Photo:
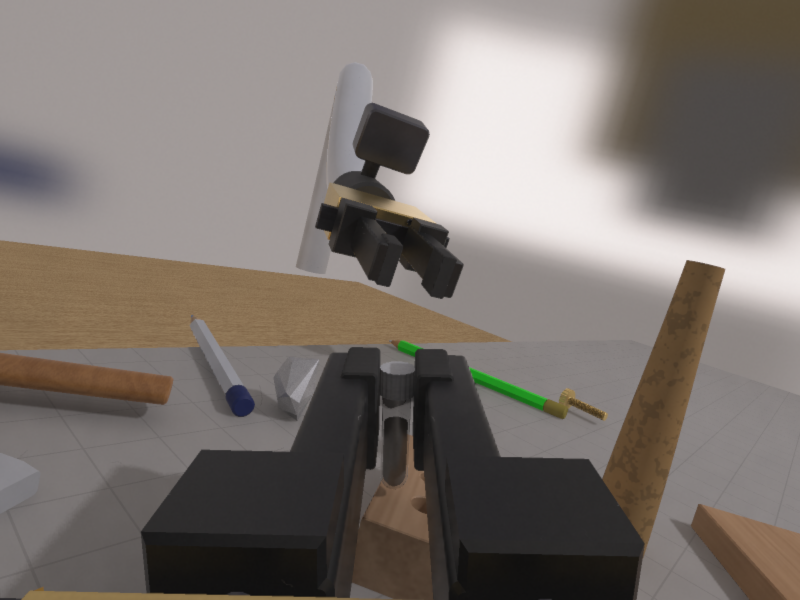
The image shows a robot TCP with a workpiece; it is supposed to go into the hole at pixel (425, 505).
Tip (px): x=393, y=486
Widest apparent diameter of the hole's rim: 30 px
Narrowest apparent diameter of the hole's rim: 15 px
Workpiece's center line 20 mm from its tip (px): x=395, y=423
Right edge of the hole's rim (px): x=440, y=509
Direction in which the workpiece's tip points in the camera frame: [-0.04, 0.98, 0.21]
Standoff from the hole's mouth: 2.7 mm
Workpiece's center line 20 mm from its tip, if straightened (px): x=410, y=423
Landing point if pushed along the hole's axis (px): x=391, y=495

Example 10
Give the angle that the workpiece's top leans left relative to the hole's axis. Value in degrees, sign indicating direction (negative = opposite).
11.4

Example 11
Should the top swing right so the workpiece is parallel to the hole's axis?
Yes

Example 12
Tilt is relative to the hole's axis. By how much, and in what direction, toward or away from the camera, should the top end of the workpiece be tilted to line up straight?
7.3° away from the camera

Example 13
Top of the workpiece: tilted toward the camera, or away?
Toward
